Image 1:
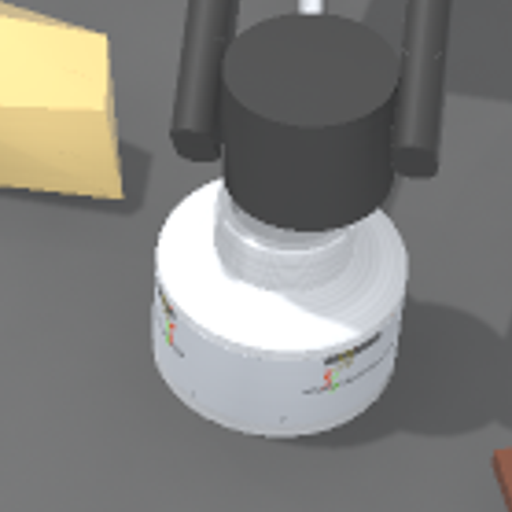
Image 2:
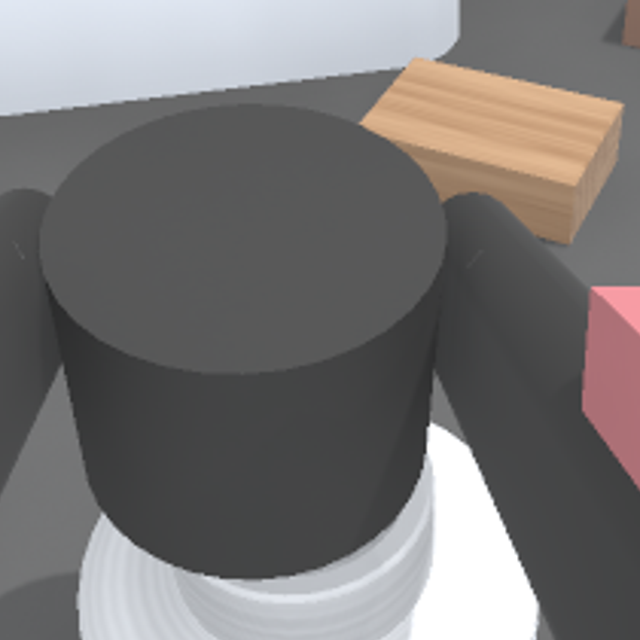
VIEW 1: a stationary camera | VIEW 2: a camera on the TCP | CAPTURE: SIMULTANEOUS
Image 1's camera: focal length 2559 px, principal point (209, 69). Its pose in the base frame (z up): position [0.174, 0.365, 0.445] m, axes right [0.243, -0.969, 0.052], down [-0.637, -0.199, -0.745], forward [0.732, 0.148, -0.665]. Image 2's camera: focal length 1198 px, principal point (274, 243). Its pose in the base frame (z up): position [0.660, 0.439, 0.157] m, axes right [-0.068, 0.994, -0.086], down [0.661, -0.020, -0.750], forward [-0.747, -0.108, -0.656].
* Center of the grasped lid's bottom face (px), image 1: (308, 173)
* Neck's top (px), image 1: (288, 201)
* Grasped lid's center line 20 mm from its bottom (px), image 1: (309, 105)
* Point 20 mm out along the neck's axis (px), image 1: (294, 135)
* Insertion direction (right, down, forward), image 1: [-0.05, 0.74, 0.67]
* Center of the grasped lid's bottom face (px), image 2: (254, 431)
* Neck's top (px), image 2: (294, 477)
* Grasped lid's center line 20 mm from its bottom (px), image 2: (247, 301)
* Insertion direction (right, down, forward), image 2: [0.09, 0.75, 0.66]
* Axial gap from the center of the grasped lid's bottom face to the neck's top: 9.0 mm
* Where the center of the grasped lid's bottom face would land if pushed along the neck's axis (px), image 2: (262, 482)
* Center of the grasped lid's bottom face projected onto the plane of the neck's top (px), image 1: (304, 202)
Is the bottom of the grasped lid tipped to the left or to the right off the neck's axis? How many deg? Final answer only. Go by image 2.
Left, 3°
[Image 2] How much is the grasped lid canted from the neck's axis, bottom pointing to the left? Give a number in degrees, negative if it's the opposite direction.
3
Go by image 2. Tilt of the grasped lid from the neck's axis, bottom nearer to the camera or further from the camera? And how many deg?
Further, 1°
